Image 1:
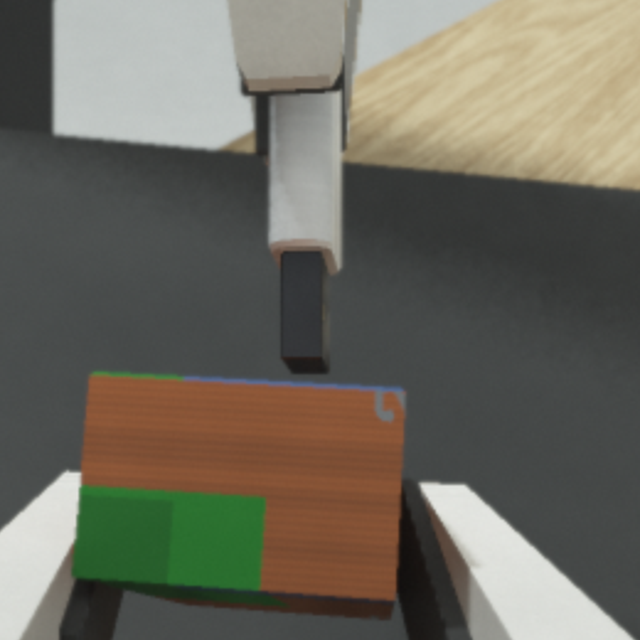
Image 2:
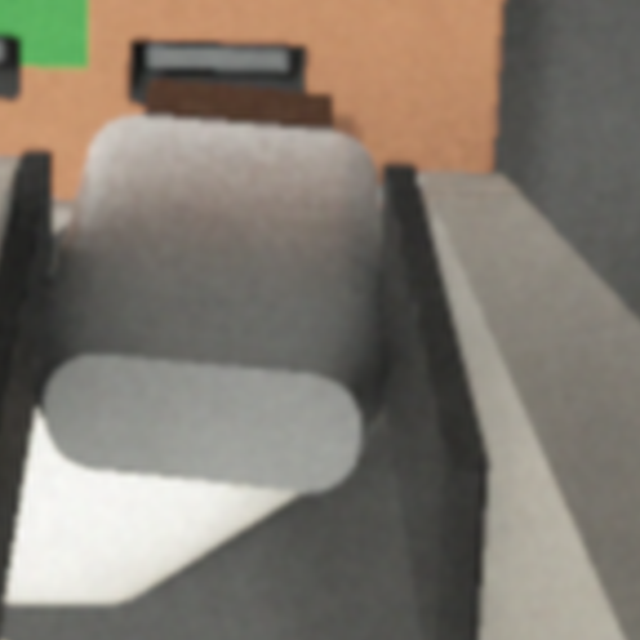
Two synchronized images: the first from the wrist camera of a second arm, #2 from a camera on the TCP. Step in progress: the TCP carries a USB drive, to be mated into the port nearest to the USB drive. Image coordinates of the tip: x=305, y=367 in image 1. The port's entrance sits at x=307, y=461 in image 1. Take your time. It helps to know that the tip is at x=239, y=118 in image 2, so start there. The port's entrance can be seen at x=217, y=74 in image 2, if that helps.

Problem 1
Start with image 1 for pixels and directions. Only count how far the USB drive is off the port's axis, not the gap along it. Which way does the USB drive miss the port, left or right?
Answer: left

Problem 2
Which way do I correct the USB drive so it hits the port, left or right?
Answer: right

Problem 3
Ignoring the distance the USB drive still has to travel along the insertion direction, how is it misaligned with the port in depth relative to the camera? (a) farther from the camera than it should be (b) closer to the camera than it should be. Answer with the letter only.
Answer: a

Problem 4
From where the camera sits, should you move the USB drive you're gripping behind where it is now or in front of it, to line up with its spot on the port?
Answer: In front

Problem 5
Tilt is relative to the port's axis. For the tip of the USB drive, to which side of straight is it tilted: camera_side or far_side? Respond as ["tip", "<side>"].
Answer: ["tip", "far_side"]

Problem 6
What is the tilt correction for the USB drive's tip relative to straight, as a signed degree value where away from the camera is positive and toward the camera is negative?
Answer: -2°
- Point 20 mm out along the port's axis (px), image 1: x=318, y=283
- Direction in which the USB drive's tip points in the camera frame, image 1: [-0.01, 0.99, -0.15]
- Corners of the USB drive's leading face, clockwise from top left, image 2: x=150, y=78, x=334, y=93, x=329, y=158, x=146, y=143
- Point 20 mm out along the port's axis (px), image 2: x=216, y=183
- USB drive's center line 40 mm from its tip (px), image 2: x=210, y=351
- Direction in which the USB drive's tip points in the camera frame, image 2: [0.12, -0.23, 0.96]
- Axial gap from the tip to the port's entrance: 10.7 mm
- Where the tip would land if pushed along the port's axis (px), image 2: x=238, y=63
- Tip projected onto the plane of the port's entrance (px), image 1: x=299, y=462

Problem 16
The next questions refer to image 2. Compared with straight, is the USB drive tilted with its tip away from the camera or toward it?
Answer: It's tilted with its tip away from the camera.

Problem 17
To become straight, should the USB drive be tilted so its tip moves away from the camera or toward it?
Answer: It should be tilted so its tip moves toward the camera.
